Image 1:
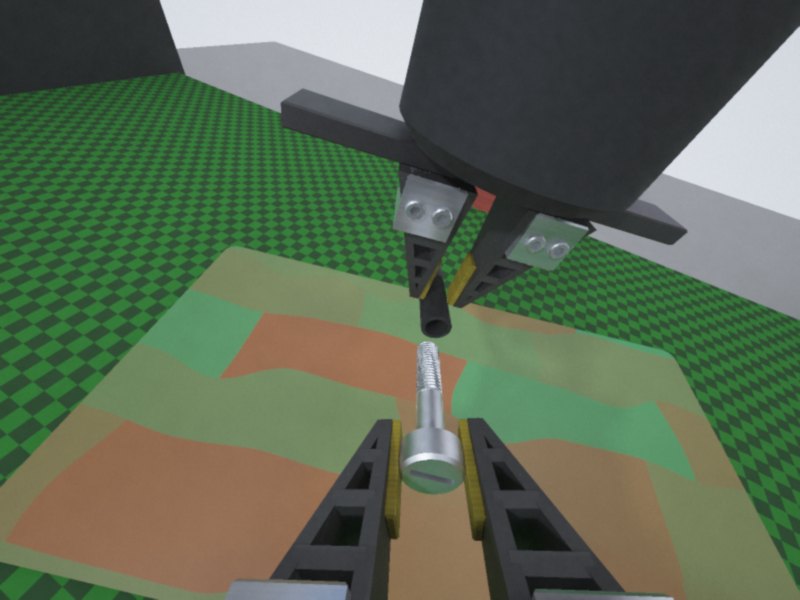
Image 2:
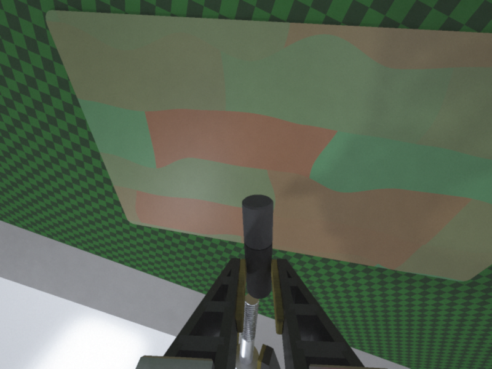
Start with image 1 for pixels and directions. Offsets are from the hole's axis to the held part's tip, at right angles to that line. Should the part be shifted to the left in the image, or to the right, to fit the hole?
It should be shifted to the right.
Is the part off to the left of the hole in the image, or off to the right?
It's off to the left.
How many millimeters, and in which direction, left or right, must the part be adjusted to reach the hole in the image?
4.1 mm, right
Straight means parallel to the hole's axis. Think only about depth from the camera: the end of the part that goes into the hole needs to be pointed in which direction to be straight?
Toward the camera
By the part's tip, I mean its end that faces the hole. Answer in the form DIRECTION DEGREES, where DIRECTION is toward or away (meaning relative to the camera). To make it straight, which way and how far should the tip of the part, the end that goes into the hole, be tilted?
toward 12
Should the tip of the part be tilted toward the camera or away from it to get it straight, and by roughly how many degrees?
Toward the camera, 12°
